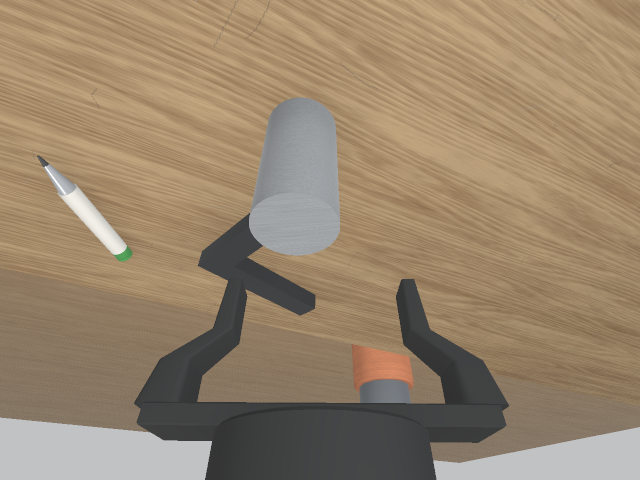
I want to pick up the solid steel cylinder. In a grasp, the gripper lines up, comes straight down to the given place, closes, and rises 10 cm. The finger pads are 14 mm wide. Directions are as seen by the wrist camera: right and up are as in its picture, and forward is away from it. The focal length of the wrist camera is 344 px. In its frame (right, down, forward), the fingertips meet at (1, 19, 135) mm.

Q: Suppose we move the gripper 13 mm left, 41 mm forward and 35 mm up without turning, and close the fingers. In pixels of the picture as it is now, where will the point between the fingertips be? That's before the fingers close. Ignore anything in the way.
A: (295, 208)

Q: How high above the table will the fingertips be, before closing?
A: 63 mm

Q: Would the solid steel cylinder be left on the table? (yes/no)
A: no

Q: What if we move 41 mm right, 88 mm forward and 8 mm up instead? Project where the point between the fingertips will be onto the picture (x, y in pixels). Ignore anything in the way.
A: (384, 256)

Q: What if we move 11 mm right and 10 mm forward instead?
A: (347, 285)
